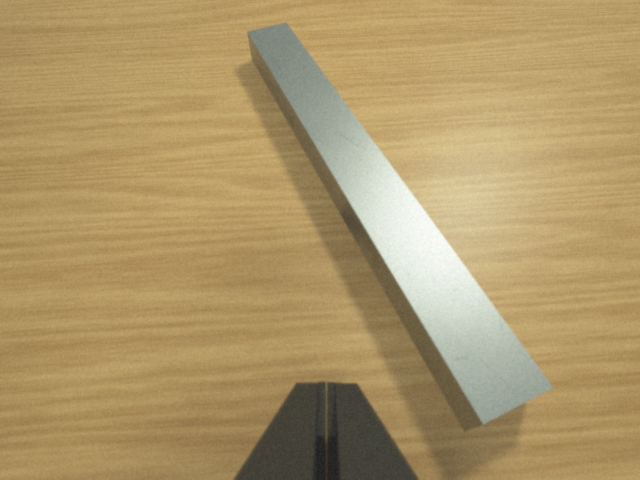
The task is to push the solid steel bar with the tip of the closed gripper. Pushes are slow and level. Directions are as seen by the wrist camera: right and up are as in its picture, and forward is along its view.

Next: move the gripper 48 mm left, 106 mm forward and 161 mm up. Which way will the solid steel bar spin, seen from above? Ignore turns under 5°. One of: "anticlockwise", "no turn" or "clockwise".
no turn

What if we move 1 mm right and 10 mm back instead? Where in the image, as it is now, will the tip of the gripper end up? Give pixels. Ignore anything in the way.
[329, 425]
